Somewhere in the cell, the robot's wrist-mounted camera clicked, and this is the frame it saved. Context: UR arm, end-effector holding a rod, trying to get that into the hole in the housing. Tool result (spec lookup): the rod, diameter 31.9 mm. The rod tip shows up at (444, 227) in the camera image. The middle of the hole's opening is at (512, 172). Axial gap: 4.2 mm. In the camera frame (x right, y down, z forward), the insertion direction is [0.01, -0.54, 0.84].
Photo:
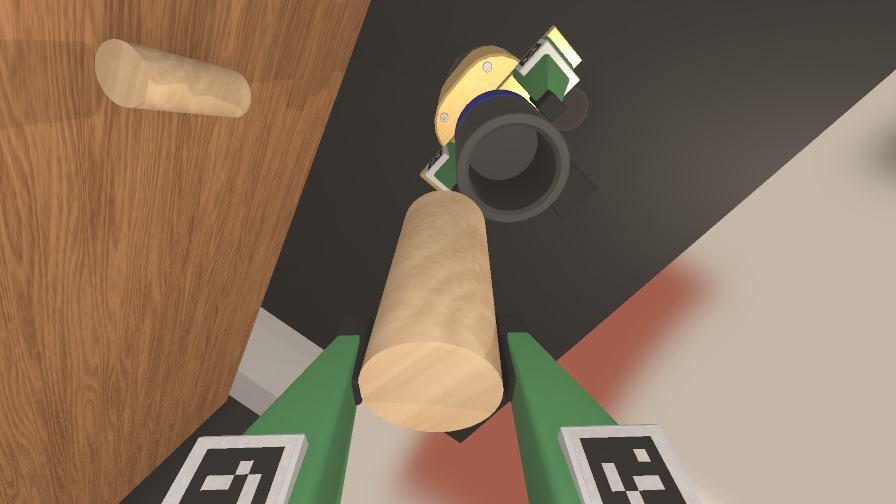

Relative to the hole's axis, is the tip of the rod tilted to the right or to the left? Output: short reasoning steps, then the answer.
Tip at (444, 227)
50 mm back along its center line: (436, 317)
If it were straight, that would be at (442, 315)
The difference has a component of 5.5 px to the left
At about 3.59 px/mm, that's 5.5 / 3.59 = 1.5 mm
Its rear end leans asin(1.5 / 50) = 2° that way, so its tip points to the right
Answer: Right
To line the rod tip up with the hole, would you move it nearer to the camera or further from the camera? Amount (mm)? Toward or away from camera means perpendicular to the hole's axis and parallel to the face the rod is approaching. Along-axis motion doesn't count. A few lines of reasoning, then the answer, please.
Tip at (444, 227), hole at (512, 172)
Gap along the axis ≈ 4.2 mm
Pushed straight in, it lands at (444, 222)
Its miss has a component of 38.2 px further from the camera
Scale that way ≈ 2.37 px/mm
Offset = 38.2 / 2.37 = 16.1 mm
Answer: Nearer, 16.1 mm
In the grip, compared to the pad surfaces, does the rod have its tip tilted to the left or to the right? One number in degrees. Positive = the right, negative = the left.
4
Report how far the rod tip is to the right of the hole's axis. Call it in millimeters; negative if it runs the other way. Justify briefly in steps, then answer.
Tip at (444, 227), hole at (512, 172)
Gap along the axis ≈ 4.2 mm
Pushed straight in, it lands at (444, 222)
Its miss has a component of 74.8 px to the left
Scale that way ≈ 2.59 px/mm
Offset = 74.8 / 2.59 = 28.9 mm
Answer: -28.9
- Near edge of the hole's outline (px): (508, 128)
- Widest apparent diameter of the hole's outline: 91 px
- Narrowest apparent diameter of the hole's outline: 82 px
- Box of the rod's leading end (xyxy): [404, 190, 485, 260]
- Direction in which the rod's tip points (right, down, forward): [0.03, -0.55, 0.83]
